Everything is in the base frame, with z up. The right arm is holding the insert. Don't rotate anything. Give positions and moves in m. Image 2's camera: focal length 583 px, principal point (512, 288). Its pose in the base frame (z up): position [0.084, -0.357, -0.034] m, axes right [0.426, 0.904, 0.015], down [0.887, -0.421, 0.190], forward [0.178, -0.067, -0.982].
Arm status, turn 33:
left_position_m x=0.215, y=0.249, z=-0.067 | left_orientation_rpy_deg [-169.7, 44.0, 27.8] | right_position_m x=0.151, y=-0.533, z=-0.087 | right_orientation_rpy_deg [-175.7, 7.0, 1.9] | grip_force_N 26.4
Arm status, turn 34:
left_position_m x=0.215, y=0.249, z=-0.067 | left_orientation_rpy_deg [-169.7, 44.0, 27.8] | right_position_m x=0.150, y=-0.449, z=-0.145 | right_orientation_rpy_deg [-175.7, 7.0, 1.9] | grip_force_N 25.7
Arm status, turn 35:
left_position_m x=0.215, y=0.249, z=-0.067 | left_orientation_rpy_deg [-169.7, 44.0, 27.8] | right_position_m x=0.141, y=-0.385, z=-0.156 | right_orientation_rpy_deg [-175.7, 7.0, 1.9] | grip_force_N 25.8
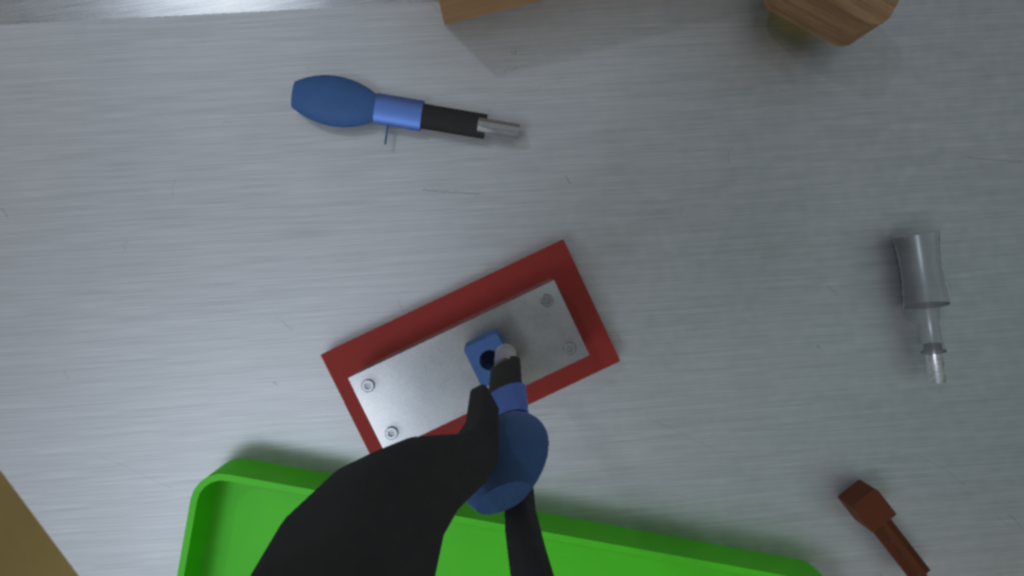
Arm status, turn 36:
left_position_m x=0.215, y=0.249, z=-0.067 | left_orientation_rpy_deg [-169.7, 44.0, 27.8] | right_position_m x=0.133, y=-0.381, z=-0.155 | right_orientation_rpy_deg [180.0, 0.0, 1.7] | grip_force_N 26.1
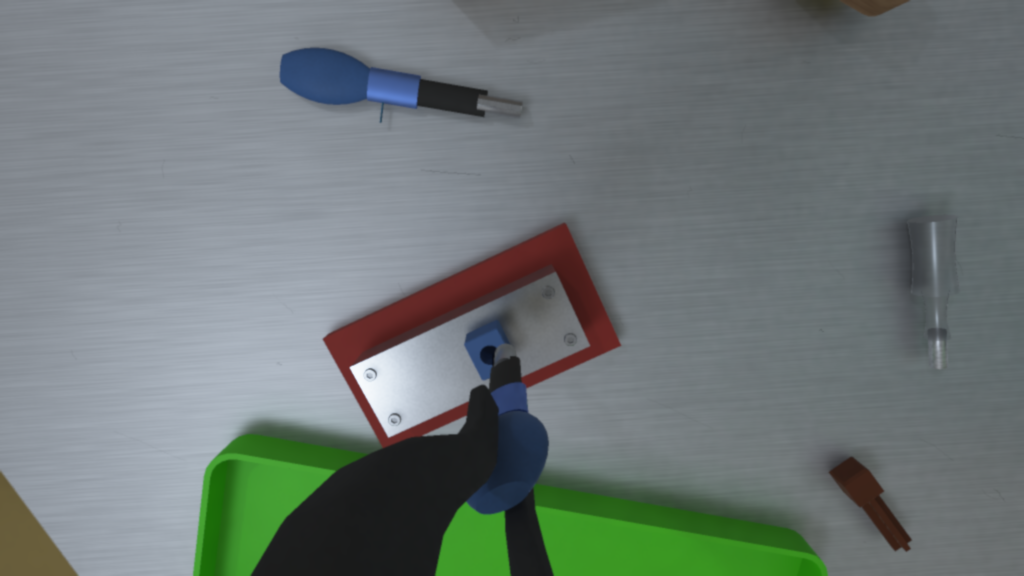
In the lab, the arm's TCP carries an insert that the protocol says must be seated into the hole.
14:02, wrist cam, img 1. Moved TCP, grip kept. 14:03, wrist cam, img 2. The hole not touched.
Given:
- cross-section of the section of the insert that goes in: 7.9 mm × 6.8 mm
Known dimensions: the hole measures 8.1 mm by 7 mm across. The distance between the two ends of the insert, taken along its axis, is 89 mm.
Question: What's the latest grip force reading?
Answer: 26.1 N

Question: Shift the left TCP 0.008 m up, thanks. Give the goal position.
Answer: x=0.215, y=0.249, z=-0.059
